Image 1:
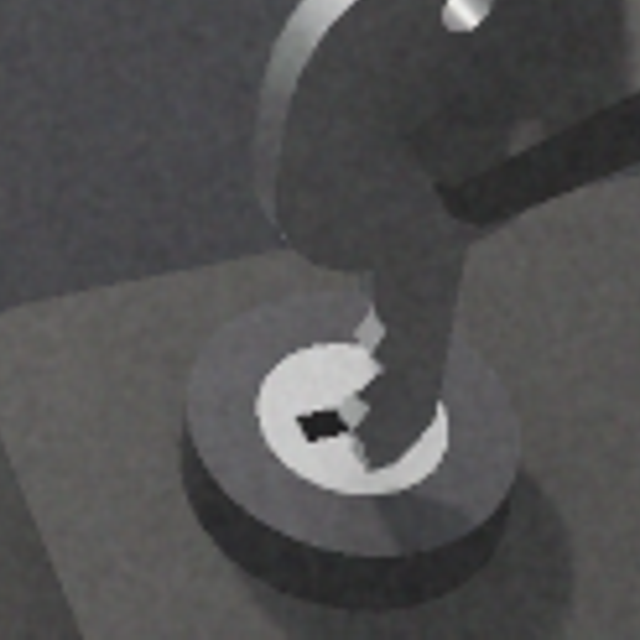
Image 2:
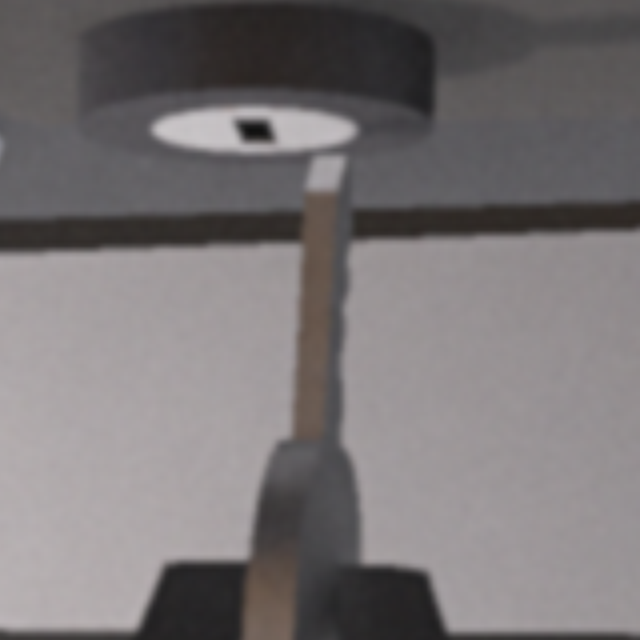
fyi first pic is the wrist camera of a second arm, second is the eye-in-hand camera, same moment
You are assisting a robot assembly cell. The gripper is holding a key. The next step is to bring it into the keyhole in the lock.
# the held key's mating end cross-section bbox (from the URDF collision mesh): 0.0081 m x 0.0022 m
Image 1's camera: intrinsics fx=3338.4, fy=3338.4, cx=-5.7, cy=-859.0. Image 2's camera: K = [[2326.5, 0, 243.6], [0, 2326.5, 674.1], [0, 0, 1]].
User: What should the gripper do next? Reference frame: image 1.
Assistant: Tilt the key's back end 4 deg to the near side, pivoting on its tip. Twist it 7 deg clockwise, as seen from its back end. Move the key 2 mm left and 5 mm to the far side. Then guide it straight in.

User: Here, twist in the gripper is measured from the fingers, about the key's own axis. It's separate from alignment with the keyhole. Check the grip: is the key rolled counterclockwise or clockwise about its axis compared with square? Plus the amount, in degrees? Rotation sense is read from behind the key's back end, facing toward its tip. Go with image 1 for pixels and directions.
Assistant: counterclockwise, 10 deg
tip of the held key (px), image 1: [374, 458]
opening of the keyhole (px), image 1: [352, 418]
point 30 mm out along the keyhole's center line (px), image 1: [401, 107]
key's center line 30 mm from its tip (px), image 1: [432, 124]
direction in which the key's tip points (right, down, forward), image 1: [-0.09, 0.92, 0.39]
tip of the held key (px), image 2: [333, 160]
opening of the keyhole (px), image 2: [255, 130]
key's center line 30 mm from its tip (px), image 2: [308, 594]
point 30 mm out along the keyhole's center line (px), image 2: [253, 567]
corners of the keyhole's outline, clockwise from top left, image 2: [231, 117], [269, 116], [278, 142], [242, 142]
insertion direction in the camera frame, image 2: [0.00, -1.00, -0.03]
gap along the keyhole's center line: 2 mm
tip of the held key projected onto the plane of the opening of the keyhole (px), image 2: [333, 131]
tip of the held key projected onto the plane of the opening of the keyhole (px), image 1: [371, 477]

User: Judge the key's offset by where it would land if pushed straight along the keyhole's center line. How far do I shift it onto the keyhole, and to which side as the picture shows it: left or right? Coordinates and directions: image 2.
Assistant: 5 mm to the left

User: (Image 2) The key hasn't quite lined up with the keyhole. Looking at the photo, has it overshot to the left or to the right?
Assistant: It has overshot to the right.

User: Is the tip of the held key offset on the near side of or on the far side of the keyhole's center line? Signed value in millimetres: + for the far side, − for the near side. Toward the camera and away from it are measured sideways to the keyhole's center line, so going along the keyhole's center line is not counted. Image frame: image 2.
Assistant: +1
